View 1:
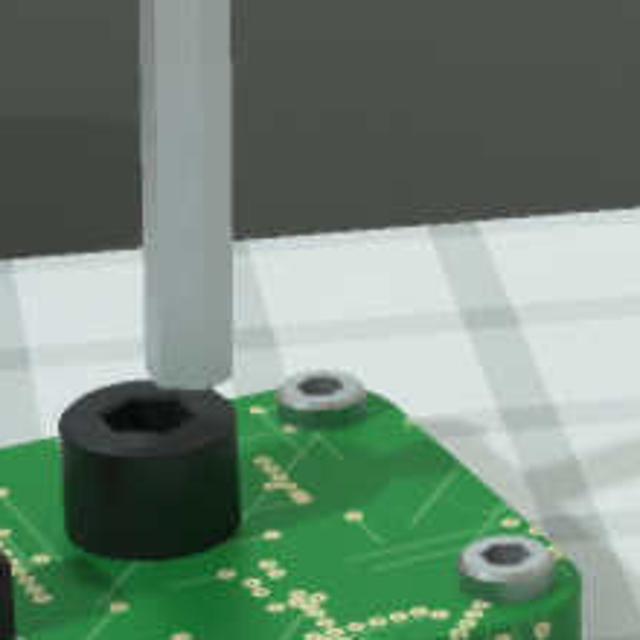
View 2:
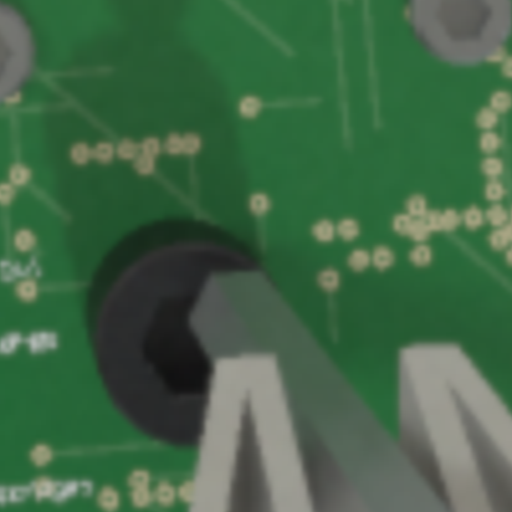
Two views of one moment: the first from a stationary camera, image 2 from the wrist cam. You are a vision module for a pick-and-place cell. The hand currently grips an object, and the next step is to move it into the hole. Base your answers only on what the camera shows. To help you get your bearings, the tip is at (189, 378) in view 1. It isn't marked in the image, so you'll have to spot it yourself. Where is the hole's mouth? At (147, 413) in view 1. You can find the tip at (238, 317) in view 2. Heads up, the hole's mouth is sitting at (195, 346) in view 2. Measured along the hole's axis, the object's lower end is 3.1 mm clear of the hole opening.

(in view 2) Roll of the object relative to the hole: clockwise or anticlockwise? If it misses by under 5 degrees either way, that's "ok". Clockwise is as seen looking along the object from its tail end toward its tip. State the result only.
ok

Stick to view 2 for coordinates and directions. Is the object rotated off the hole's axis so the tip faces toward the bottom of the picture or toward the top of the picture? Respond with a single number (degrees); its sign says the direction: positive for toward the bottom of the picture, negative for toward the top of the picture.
+2

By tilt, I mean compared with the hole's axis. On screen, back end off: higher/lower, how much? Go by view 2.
Higher, 2°

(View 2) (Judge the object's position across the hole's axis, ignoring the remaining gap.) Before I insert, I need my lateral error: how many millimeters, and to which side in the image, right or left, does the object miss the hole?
2.2 mm, right

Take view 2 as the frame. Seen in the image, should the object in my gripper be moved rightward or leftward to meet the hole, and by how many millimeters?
Leftward, 2.2 mm

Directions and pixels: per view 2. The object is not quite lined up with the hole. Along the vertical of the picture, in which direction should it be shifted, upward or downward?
Downward

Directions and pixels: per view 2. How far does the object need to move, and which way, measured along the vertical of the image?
2.4 mm toward the bottom

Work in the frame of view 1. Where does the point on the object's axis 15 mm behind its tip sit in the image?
(186, 171)

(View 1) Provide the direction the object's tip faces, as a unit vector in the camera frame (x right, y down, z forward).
[-0.02, 0.94, 0.33]

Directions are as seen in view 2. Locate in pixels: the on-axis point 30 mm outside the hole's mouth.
(267, 493)

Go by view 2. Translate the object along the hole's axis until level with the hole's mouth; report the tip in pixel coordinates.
(231, 305)

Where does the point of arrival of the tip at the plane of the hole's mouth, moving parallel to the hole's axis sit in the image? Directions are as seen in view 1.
(191, 419)
